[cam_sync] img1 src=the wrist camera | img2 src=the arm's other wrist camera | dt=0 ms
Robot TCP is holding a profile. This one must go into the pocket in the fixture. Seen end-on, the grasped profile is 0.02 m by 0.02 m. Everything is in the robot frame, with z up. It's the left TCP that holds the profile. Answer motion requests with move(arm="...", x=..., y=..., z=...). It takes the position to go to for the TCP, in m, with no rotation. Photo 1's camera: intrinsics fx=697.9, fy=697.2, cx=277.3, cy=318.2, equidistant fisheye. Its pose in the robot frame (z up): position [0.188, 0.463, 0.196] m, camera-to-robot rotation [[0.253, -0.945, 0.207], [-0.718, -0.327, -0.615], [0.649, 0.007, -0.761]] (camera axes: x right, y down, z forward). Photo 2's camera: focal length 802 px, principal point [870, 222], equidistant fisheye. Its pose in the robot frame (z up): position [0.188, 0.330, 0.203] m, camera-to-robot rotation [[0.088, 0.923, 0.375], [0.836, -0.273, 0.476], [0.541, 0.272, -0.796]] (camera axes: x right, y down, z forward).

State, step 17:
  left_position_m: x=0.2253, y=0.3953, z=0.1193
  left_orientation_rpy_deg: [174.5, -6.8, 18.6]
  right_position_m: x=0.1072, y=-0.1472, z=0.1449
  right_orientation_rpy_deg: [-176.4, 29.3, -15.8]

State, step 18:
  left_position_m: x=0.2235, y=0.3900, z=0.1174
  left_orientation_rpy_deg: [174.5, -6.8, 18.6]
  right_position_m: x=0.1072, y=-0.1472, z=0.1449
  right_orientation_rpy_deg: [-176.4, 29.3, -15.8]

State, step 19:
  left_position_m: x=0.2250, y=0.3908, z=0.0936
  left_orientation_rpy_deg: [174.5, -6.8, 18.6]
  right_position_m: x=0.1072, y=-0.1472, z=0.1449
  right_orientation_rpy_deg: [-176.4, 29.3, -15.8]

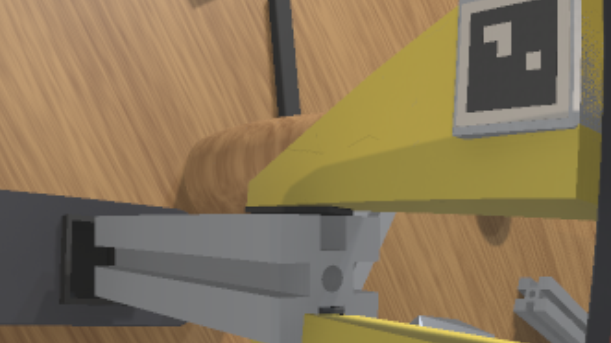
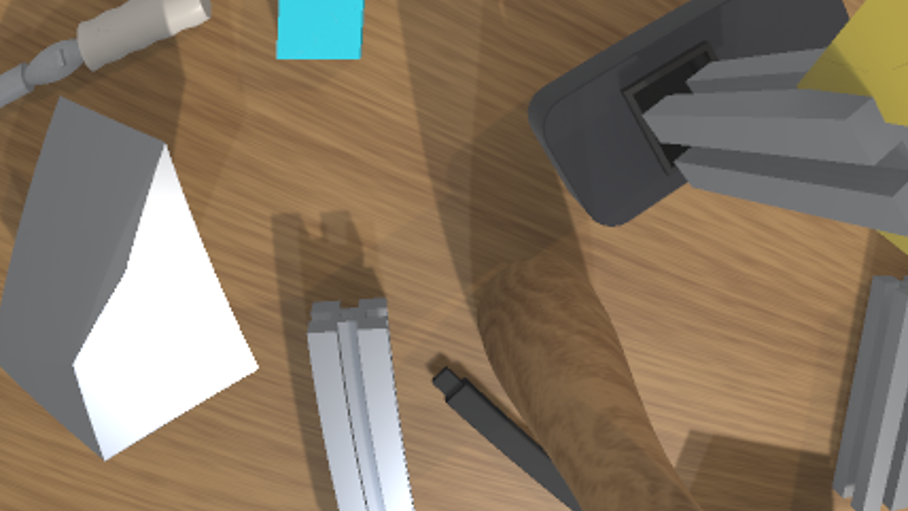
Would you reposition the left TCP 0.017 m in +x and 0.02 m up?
move(arm="left", x=0.2420, y=0.3908, z=0.1136)
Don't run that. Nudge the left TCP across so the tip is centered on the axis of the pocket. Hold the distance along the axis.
move(arm="left", x=0.2235, y=0.3923, z=0.0936)
